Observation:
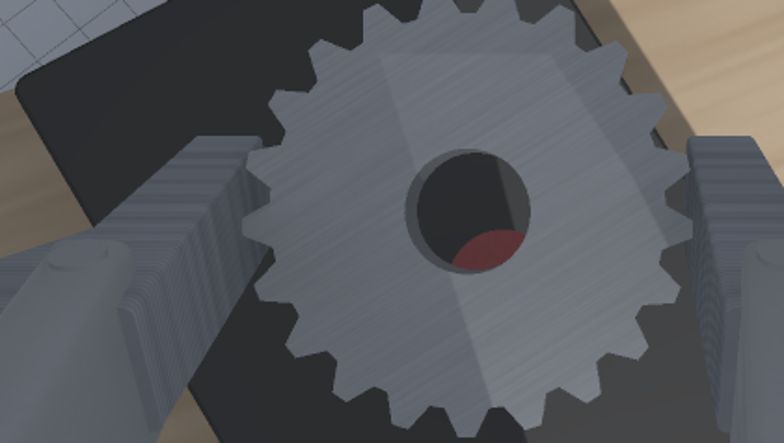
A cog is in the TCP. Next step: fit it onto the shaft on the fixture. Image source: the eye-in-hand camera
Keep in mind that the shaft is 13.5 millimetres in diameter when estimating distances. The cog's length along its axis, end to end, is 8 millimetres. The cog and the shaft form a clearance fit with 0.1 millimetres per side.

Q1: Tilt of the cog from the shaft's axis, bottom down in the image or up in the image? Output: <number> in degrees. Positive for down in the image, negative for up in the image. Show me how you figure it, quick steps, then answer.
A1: Bottom at (475, 211)
10 mm back along its center line: (464, 211)
If it were straight, that would be at (475, 197)
The difference has a component of 14.5 px down in the image
At about 9.3 px/mm, that's 14.5 / 9.3 = 1.6 mm
Its top leans asin(1.6 / 10) = 9° that way, so its bottom points up in the image
So: -9
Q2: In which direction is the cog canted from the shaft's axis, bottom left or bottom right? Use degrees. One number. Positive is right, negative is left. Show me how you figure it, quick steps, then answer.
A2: Bottom at (475, 211)
10 mm back along its center line: (464, 211)
If it were straight, that would be at (475, 197)
The difference has a component of 10.8 px left
At about 9.49 px/mm, that's 10.8 / 9.49 = 1.1 mm
Its top leans asin(1.1 / 10) = 6° that way, so its bottom points right
So: 6
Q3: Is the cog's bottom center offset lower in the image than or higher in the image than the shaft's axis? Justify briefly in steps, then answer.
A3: Bottom at (475, 211), shaft at (503, 284)
Gap along the axis ≈ 6.6 mm
Pushed straight on, it lands at (475, 219)
Its miss has a component of 64.0 px up in the image
Scale that way ≈ 8.11 px/mm
Offset = 64.0 / 8.11 = 7.9 mm
So: higher
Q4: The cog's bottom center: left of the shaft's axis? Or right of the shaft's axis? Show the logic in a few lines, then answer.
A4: Bottom at (475, 211), shaft at (503, 284)
Gap along the axis ≈ 6.6 mm
Pushed straight on, it lands at (475, 219)
Its miss has a component of 28.4 px left
Scale that way ≈ 8.2 px/mm
Offset = 28.4 / 8.2 = 3.5 mm
So: left
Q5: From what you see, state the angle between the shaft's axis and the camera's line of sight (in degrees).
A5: 5
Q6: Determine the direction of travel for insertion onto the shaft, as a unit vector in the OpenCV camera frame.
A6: [-0.11, 0.15, 0.98]
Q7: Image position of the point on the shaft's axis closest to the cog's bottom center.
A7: (504, 279)
